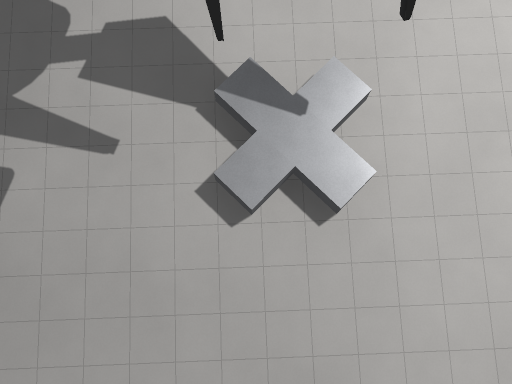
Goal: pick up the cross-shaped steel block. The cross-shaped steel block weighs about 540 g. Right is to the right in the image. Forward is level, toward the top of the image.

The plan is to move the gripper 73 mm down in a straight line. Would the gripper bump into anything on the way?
Yes.
